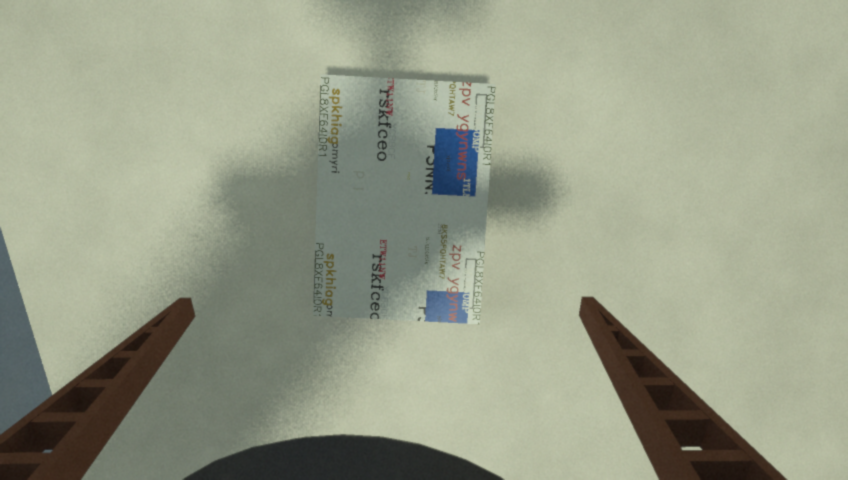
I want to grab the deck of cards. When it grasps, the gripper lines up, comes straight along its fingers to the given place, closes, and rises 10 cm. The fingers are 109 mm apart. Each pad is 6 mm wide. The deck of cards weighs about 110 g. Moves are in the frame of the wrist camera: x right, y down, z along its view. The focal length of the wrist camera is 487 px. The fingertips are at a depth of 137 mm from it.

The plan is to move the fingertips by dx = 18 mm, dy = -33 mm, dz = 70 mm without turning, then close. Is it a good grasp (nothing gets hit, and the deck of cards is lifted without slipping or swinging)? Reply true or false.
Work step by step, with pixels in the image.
Open fingertips: [313, 207] and [569, 207]
Their height above the table: 11 mm
Way in: clear.
The fingers overlap it by 11 mm from their tips.
Width at the pads: 69 mm
Once gripped, the pads press on it head-on.
Weight: about 110 g
Center of mass: [403, 202]
The pads can hold that.
Answer: true

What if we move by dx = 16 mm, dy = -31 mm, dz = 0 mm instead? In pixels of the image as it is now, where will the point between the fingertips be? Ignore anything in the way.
[442, 197]

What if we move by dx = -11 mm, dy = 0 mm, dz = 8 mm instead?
[351, 302]
